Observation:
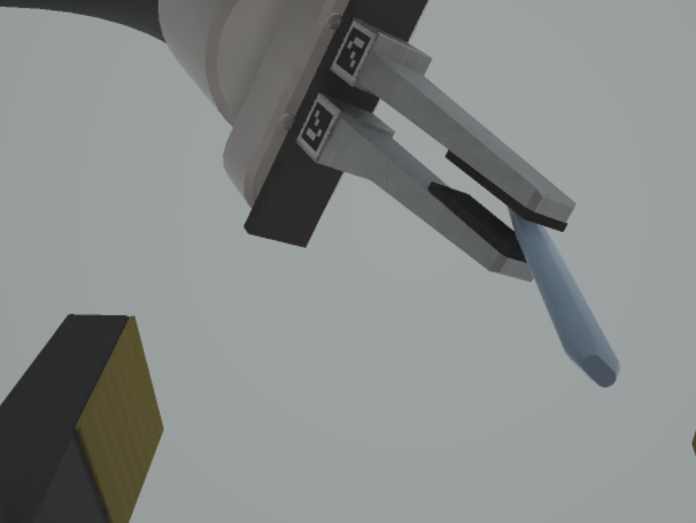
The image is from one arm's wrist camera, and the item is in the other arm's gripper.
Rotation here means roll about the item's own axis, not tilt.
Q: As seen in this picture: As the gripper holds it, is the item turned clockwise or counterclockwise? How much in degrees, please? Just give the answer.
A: Clockwise, 20°
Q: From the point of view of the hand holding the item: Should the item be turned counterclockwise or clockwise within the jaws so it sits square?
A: Clockwise
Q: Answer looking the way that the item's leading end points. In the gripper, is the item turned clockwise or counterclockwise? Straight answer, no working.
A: Counterclockwise
